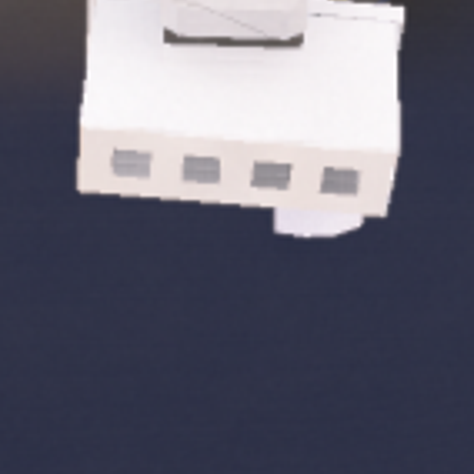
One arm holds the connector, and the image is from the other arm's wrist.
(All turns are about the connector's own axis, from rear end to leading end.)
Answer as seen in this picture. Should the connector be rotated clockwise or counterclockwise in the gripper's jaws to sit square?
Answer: counterclockwise
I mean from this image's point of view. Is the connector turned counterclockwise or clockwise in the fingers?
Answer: clockwise
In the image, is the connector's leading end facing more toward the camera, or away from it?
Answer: toward
